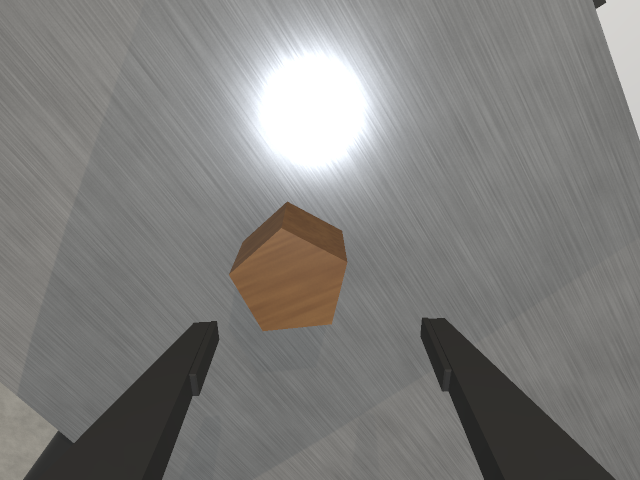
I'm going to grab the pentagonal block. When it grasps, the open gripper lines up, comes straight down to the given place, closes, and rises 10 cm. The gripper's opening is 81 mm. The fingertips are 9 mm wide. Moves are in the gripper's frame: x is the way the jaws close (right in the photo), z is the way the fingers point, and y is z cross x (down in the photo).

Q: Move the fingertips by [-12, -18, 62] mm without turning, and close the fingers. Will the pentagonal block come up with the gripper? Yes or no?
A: No

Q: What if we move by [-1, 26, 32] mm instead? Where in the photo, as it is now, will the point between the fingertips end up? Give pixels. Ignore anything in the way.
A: [316, 335]

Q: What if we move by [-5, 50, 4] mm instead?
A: [309, 416]

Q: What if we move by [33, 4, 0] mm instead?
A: [400, 336]

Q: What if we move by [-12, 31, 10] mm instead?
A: [293, 374]
